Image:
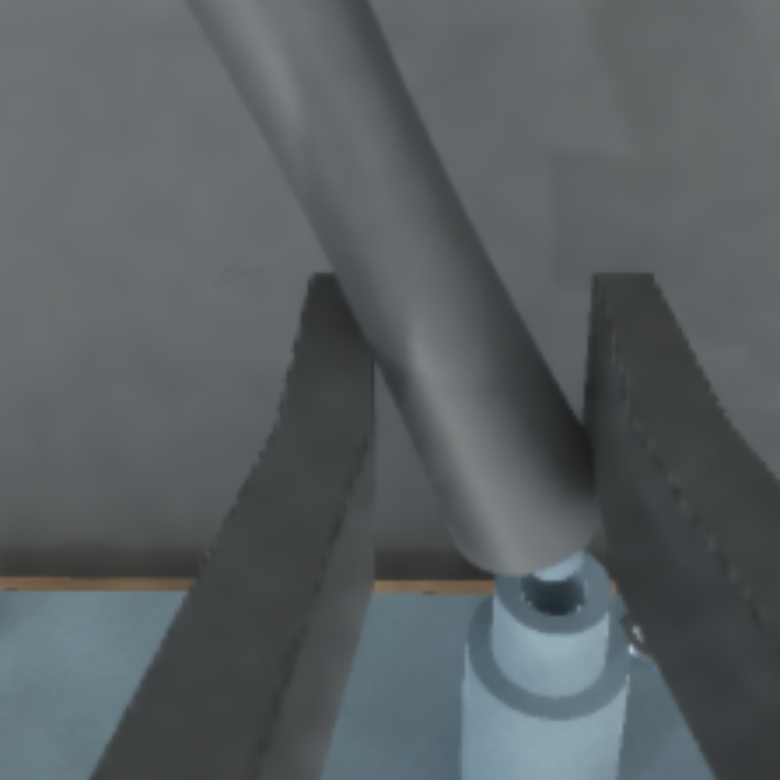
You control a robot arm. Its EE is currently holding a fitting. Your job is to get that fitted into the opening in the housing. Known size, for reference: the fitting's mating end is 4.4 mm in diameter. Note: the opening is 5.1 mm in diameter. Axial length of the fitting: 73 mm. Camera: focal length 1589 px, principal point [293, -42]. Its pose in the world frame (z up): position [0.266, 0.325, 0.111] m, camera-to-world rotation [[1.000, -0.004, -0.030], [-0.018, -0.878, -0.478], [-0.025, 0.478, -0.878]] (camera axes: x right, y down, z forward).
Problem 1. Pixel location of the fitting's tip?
[556, 556]
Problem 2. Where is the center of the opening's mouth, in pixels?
[553, 586]
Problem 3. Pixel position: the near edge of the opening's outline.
[551, 612]
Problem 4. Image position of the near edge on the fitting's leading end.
[554, 582]
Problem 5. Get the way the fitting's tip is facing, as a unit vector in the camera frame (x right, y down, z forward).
[0.39, 0.81, 0.44]
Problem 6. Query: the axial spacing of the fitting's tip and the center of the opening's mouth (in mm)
6.5 mm
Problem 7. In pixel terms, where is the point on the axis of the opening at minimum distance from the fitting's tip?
[558, 526]
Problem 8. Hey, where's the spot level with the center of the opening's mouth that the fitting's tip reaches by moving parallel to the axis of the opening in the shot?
[551, 616]
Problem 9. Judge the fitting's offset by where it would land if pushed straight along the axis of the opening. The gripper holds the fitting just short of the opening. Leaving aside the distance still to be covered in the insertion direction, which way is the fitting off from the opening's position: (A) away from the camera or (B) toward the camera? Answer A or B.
B
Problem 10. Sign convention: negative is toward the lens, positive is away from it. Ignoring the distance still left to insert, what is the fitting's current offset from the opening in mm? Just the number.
-2.9
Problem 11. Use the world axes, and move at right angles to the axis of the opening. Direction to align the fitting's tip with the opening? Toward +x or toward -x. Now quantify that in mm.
+x, 0.5 mm
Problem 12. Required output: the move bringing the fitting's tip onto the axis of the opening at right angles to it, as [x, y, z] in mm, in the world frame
[0.5, 0.0, -2.8]
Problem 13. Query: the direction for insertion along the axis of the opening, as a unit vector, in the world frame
[0.00, -1.00, 0.00]
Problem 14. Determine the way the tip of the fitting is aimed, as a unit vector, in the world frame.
[0.38, -0.93, -0.01]
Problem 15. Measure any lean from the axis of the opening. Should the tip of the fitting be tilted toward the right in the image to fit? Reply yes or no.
no
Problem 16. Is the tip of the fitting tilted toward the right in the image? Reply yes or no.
yes
